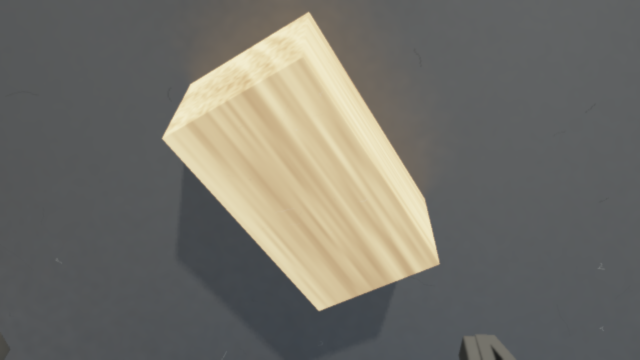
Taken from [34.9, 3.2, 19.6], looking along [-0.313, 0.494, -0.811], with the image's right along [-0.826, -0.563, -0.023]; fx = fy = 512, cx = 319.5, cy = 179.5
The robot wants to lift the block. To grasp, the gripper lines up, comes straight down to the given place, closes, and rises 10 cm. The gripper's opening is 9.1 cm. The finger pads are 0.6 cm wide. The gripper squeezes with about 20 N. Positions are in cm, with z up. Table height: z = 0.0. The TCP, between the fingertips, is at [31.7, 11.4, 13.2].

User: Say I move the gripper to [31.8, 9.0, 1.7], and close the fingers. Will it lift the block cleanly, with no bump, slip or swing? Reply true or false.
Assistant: false
